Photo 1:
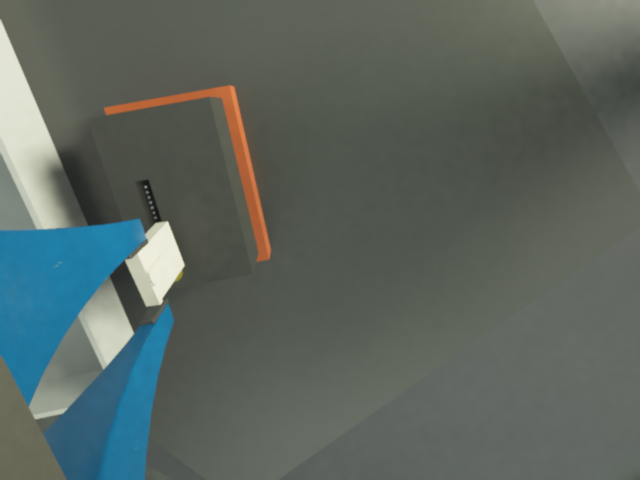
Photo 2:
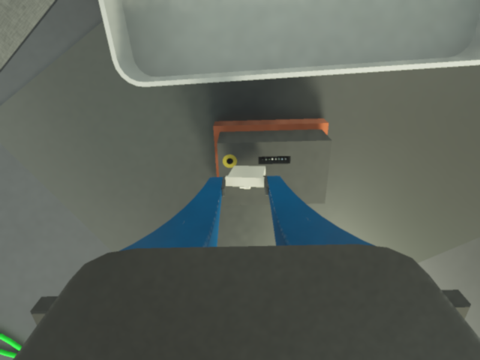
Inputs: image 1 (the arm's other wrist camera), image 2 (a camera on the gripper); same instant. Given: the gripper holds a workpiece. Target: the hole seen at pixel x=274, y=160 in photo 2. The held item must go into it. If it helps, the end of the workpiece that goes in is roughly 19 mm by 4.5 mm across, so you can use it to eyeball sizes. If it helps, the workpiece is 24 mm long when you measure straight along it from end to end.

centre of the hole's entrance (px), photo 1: (150,206)
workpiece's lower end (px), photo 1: (170,244)
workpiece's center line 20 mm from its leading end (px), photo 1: (147,273)
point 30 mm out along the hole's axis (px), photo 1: (114,230)
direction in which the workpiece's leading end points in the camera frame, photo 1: [0.05, -0.47, 0.88]
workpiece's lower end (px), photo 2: (249,169)
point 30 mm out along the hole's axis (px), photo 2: (280,181)
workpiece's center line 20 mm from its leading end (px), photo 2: (245,179)
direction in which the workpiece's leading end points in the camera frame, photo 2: [0.14, -0.31, 0.94]
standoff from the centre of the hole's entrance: 3 mm
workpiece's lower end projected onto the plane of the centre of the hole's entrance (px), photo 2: (249,167)
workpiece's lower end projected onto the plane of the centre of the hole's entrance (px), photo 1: (173,241)
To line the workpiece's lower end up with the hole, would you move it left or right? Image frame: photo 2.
right
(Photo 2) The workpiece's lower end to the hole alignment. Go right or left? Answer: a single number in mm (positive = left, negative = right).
-16
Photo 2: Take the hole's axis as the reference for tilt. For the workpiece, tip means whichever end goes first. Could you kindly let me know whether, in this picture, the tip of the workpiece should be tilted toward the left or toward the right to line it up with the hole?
The tip should be tilted toward the left.
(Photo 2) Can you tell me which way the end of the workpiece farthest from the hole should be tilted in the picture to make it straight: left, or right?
Right
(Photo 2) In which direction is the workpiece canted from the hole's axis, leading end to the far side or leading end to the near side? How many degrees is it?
far side, 9°
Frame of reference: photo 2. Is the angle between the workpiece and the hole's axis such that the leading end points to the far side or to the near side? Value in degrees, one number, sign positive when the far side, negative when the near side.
9
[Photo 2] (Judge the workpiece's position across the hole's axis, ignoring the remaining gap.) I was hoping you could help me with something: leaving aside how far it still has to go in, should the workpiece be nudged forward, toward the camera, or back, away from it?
forward
